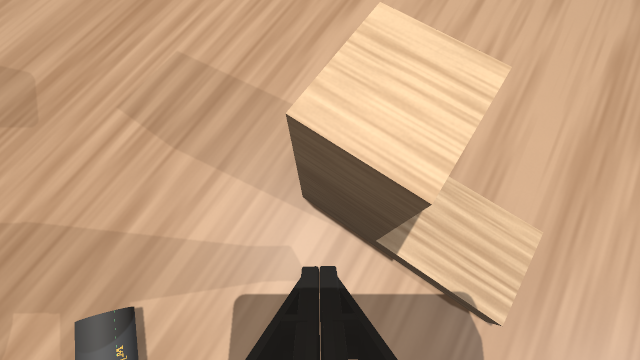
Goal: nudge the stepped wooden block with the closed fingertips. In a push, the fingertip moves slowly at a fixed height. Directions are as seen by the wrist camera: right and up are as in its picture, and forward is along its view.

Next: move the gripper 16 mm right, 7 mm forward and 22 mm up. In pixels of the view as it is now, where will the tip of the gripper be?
(362, 214)

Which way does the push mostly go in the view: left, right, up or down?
up

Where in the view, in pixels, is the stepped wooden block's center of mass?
(391, 170)

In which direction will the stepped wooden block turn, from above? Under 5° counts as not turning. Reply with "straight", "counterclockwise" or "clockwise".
straight
